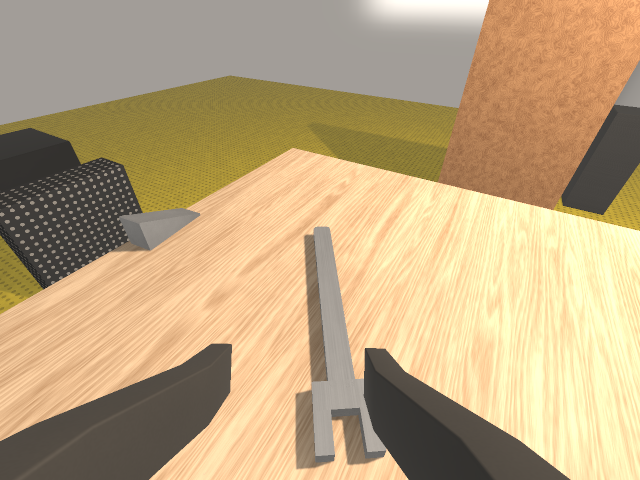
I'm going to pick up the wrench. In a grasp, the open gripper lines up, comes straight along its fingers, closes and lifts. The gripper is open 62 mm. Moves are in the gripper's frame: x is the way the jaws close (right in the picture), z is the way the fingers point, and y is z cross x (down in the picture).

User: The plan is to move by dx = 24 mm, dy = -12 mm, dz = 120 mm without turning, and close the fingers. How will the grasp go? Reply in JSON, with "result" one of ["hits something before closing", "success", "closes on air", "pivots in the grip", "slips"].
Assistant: {"result": "success"}

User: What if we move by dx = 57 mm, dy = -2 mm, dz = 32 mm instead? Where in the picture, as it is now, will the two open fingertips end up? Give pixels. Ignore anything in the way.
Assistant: (347, 346) and (456, 349)

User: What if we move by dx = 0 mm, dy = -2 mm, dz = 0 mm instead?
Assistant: (231, 363) and (364, 367)

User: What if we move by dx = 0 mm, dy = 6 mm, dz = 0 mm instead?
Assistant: (230, 381) and (363, 385)

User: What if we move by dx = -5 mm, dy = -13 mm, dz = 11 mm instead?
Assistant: (229, 333) and (352, 337)

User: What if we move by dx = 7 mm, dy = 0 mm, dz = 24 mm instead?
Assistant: (258, 351) and (371, 354)

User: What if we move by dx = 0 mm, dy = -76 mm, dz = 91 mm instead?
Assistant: (269, 223) and (349, 225)

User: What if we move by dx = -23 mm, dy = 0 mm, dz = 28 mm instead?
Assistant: (205, 347) and (316, 351)

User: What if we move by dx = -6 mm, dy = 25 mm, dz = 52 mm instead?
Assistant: (245, 376) and (343, 379)
